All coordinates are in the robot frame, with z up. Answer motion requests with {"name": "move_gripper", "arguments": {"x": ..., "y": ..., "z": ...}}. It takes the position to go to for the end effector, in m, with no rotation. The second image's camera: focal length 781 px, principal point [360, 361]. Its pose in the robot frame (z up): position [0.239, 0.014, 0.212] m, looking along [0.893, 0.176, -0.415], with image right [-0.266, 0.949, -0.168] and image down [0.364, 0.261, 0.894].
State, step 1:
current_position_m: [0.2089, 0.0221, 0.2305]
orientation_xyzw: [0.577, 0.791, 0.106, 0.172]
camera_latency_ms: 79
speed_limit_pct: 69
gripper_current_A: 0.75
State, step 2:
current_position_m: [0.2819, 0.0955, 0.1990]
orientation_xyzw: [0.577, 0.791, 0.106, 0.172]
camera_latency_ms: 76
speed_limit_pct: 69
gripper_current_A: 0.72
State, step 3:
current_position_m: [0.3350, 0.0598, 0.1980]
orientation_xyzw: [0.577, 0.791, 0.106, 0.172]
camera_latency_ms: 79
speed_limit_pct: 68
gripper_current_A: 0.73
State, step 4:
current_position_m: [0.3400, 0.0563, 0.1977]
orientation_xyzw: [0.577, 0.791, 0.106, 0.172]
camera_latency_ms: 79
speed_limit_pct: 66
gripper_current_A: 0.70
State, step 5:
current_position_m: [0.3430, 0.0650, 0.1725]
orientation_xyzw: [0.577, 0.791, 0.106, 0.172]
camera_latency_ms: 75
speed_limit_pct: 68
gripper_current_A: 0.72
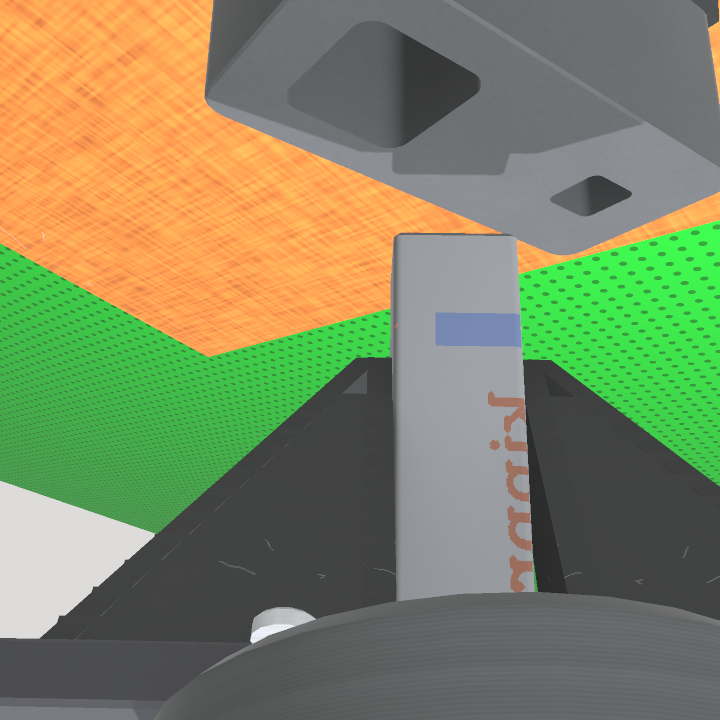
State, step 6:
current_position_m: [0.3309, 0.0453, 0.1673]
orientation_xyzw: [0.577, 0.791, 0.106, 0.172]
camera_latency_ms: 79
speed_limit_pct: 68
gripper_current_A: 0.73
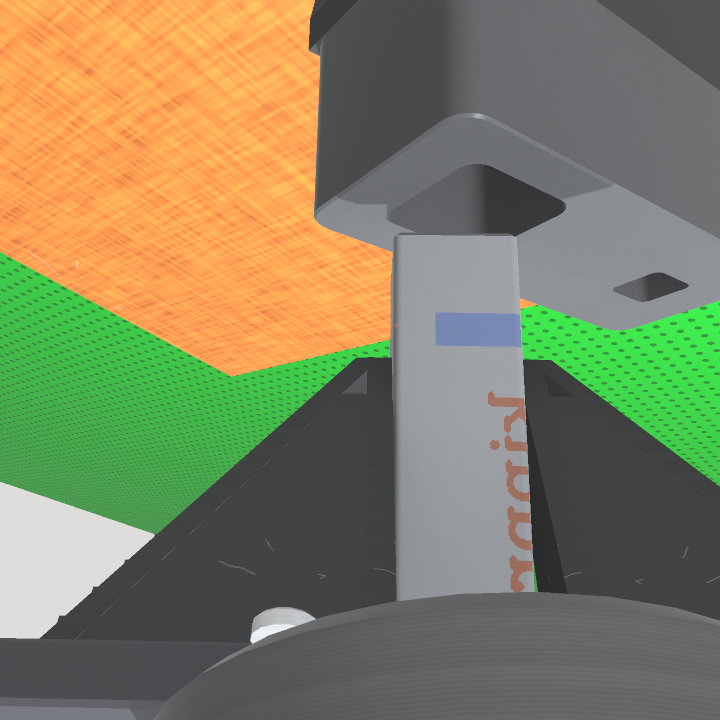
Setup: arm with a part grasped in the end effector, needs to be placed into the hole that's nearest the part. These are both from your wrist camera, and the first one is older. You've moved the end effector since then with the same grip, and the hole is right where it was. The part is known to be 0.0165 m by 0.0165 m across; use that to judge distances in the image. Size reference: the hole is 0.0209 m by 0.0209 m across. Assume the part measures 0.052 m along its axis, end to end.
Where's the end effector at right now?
[0.3309, 0.0453, 0.1673]

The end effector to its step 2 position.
{"name": "move_gripper", "arguments": {"x": 0.2819, "y": 0.0955, "z": 0.1990}}

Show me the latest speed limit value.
68%
